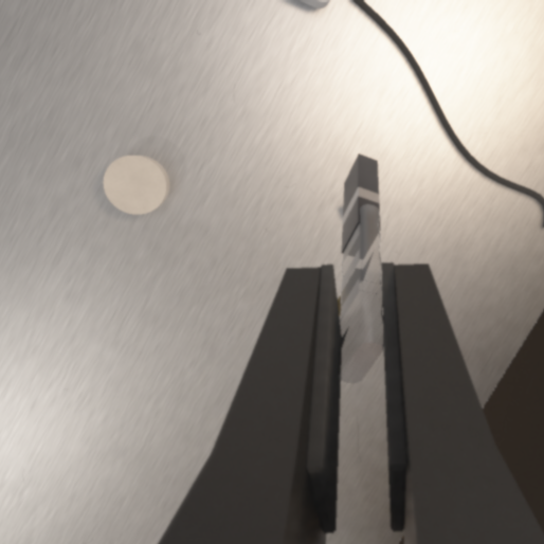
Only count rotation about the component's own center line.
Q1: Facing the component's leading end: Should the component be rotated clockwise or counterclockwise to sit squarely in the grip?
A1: clockwise
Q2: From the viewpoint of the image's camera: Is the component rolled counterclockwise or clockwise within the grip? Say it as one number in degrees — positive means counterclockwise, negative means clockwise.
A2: -26
